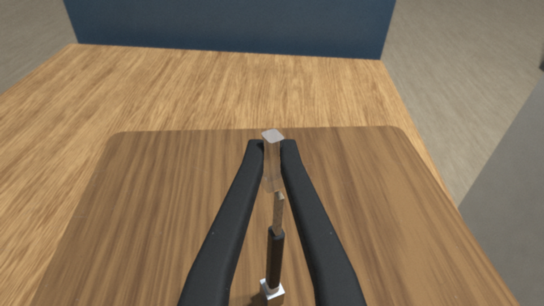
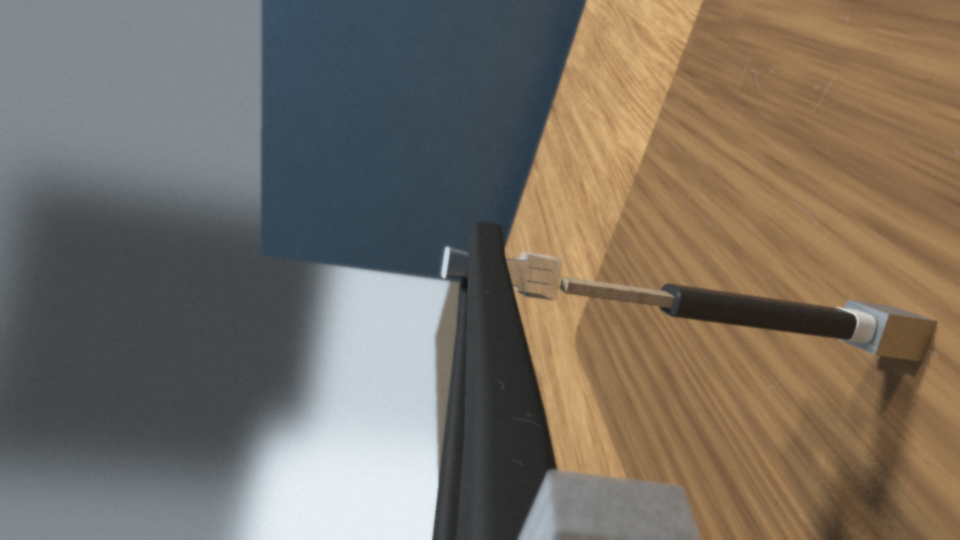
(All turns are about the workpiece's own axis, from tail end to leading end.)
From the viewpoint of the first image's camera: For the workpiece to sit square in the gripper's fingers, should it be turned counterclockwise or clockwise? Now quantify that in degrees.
31° clockwise
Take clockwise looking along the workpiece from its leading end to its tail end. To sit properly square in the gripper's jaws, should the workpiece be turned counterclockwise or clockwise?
Counterclockwise
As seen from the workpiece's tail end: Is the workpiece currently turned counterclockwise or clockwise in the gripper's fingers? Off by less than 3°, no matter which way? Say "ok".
Counterclockwise
